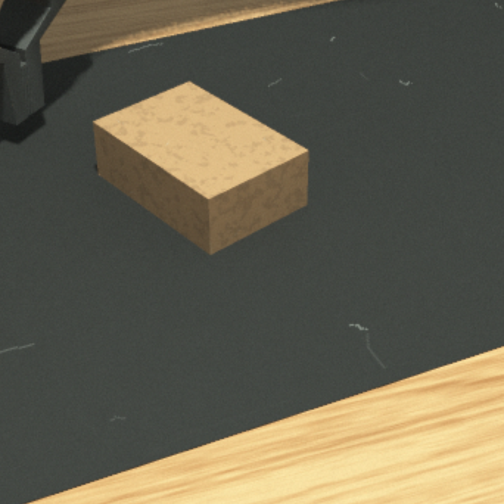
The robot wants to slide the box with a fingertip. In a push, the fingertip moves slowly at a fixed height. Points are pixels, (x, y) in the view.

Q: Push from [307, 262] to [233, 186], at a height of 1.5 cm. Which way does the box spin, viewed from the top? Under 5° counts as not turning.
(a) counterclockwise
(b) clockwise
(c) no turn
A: c
